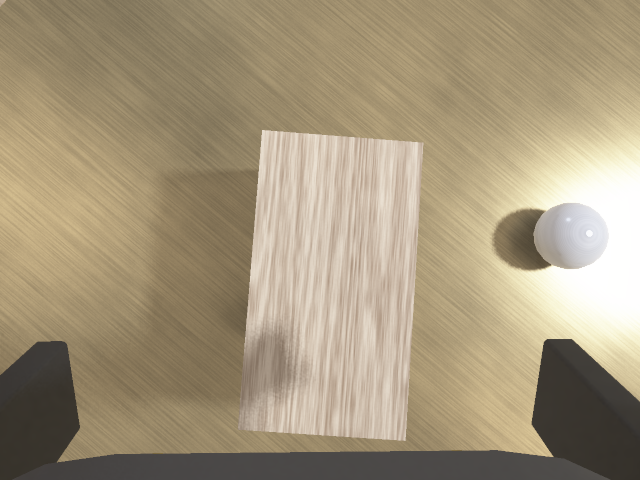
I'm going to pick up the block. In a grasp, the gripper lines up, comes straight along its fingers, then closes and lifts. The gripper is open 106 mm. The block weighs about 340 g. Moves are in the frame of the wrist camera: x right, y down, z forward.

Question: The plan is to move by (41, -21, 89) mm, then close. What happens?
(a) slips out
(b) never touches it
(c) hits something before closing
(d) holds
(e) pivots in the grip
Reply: c

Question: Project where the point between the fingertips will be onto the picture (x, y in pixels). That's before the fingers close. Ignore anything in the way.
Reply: (412, 269)

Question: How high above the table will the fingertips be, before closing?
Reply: 65 mm
